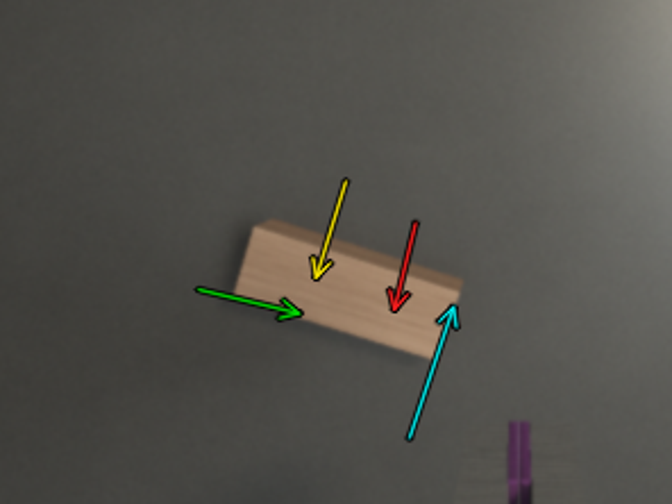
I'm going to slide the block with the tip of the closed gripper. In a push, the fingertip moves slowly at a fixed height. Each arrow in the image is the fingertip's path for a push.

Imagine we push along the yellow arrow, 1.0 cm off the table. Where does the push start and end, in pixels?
From [346, 181] to [316, 277]

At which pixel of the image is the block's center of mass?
[353, 288]

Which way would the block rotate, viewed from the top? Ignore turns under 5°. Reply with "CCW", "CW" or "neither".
CCW
